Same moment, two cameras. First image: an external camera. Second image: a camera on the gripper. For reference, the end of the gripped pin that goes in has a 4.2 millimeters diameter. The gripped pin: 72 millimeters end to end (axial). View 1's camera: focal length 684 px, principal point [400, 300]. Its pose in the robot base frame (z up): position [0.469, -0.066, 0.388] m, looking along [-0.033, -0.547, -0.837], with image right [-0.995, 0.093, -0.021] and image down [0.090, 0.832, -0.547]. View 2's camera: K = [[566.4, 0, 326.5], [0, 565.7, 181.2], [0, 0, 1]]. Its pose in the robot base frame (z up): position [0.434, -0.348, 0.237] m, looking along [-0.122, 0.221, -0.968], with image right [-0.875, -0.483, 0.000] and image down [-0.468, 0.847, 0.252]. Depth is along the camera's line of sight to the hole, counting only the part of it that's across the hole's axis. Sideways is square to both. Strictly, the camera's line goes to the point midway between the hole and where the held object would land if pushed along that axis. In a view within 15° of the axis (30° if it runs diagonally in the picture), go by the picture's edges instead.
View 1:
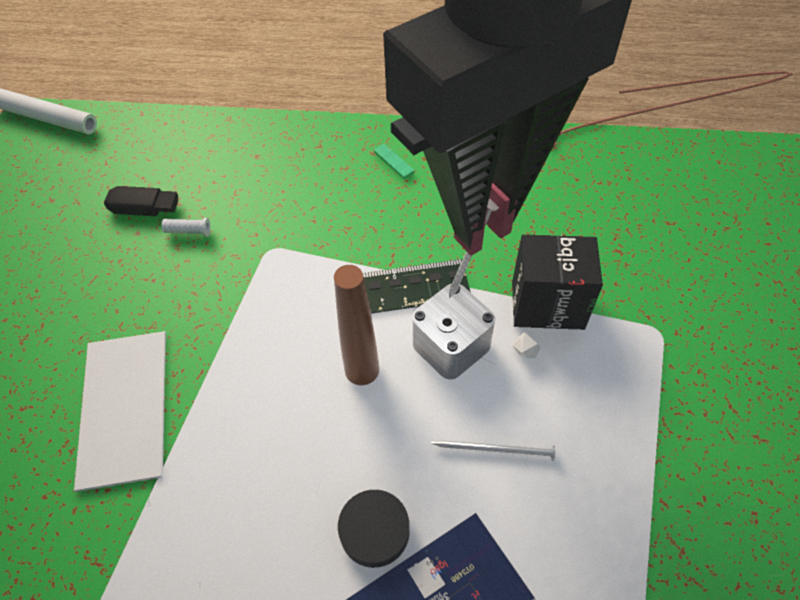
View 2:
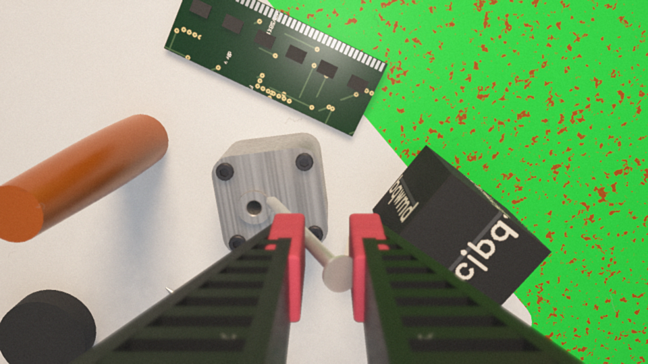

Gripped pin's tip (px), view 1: [449, 298]
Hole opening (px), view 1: [447, 322]
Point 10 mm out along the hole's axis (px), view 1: [447, 313]
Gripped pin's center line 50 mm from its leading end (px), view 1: [477, 235]
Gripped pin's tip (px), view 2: [267, 197]
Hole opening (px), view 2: [253, 208]
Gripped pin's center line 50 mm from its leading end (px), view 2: [312, 244]
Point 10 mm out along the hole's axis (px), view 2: [250, 216]
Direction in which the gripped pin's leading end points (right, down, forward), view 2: [-0.34, -0.23, 0.91]
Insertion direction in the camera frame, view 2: [0.00, -0.25, 0.97]
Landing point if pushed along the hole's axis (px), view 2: [270, 189]
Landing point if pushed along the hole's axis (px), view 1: [448, 308]

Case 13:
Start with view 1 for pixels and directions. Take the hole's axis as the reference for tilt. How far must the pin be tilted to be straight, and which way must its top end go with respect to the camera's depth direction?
13.5 degrees, top end toward the camera

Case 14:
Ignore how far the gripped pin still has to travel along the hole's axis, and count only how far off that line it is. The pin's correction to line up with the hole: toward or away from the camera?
Toward

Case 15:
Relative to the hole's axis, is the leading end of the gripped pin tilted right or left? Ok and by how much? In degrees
Left, 14.6°
